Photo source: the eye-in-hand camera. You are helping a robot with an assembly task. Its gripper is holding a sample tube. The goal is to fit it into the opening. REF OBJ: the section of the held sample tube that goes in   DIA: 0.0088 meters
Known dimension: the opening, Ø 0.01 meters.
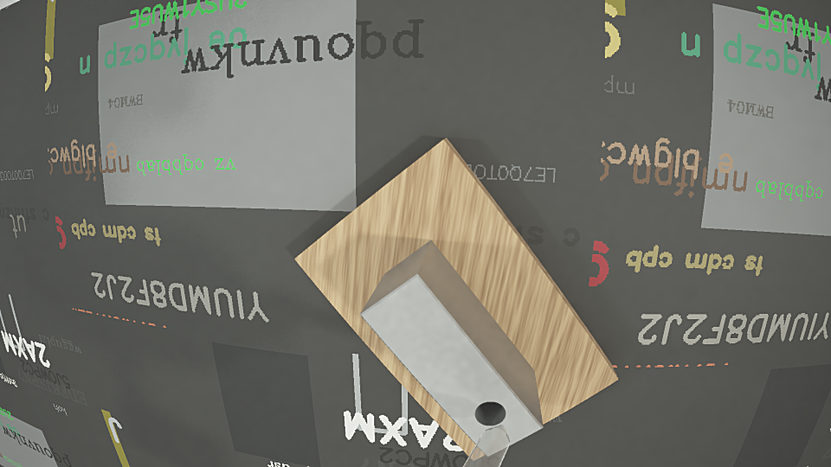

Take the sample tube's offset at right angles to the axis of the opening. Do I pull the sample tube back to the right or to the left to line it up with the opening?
left
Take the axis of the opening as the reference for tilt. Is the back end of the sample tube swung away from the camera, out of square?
No
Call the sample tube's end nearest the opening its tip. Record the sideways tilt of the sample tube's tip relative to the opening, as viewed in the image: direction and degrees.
Right, 15°
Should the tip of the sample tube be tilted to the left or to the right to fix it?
The tip should be tilted to the left.
